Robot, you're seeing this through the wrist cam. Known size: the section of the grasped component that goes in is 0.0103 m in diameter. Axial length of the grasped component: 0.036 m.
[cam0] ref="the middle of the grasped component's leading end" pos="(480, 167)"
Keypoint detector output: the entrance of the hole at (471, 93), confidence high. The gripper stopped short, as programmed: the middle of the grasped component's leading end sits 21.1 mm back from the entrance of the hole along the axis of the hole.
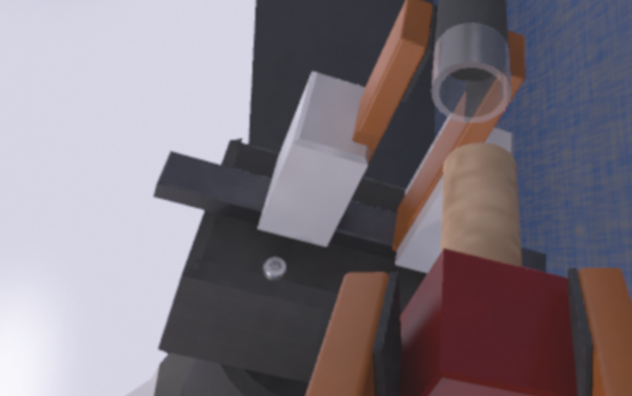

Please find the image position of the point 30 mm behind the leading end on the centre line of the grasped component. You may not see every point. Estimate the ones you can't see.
(481, 371)

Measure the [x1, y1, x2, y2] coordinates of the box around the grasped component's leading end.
[443, 142, 516, 191]

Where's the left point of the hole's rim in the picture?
(439, 92)

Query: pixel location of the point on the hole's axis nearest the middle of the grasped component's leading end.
(470, 187)

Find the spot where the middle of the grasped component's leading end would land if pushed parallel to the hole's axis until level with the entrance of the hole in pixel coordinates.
(479, 74)

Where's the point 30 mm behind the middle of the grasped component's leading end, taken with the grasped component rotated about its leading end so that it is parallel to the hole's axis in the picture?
(480, 361)

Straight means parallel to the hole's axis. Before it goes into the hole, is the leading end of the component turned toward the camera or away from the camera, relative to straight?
toward

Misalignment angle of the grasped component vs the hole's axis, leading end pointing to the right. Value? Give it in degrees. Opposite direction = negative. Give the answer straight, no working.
0

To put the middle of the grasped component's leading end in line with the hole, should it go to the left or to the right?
Left

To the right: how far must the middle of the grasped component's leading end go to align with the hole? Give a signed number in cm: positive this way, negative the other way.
-0.14

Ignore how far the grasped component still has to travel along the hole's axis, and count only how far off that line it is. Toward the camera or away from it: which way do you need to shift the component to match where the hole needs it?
Away

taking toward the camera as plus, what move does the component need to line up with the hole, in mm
-3.9 mm
